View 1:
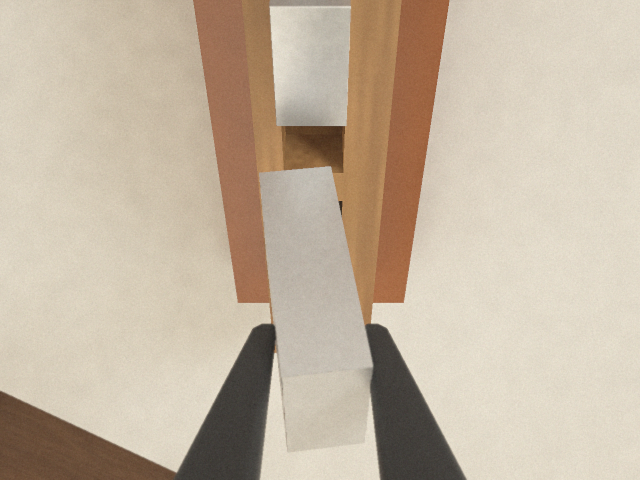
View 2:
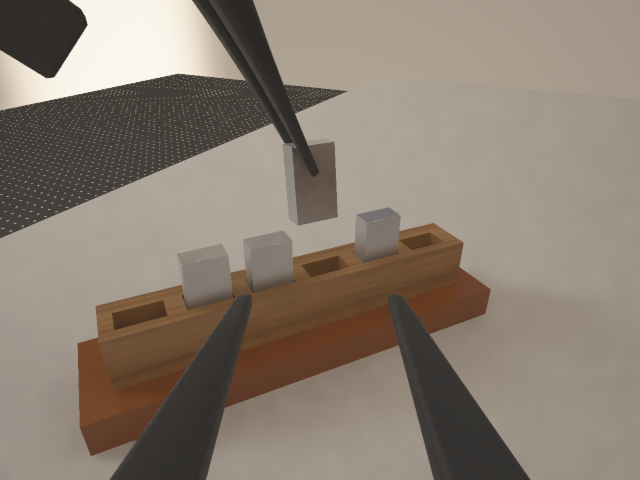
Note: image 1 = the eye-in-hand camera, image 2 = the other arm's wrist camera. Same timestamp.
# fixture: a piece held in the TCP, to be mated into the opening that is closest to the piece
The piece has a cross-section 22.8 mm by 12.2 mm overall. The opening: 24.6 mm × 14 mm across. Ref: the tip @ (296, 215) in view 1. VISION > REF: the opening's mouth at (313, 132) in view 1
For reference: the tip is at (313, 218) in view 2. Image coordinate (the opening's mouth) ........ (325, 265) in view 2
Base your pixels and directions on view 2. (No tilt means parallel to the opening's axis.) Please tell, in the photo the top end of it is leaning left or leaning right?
left
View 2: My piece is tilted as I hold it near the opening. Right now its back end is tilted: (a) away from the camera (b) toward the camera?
a
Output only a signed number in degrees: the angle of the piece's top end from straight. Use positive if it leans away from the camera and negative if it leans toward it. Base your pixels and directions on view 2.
7
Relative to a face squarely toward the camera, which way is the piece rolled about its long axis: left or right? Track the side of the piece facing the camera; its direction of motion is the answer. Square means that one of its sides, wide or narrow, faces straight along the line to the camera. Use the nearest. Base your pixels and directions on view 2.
Right
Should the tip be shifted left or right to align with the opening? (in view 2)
Right
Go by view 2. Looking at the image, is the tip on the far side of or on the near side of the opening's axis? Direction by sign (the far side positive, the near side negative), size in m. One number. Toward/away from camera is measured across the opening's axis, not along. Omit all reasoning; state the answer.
-0.006
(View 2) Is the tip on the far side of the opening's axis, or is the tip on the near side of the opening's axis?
Near side
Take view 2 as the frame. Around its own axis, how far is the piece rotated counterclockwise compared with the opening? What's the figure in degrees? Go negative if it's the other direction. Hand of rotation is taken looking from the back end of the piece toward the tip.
0
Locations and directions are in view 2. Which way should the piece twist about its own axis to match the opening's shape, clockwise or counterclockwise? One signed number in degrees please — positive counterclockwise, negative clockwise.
0
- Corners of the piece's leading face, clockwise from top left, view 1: (258, 172), (330, 165), (329, 252), (266, 259)
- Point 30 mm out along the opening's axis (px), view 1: (312, 232)
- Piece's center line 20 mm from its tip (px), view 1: (310, 304)
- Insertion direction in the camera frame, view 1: [0.00, -0.75, 0.66]
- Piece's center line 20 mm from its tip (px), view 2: (310, 181)
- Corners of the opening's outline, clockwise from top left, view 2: (301, 265), (338, 255), (350, 266), (311, 277)
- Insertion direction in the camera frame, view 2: [0.00, 0.87, 0.49]
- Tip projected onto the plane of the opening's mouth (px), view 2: (313, 271)
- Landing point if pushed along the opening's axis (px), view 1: (300, 100)
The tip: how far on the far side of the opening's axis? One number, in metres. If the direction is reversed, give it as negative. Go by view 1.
-0.009
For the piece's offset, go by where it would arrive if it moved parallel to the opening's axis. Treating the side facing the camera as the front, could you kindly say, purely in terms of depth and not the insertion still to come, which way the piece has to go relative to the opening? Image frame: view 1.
Toward the back
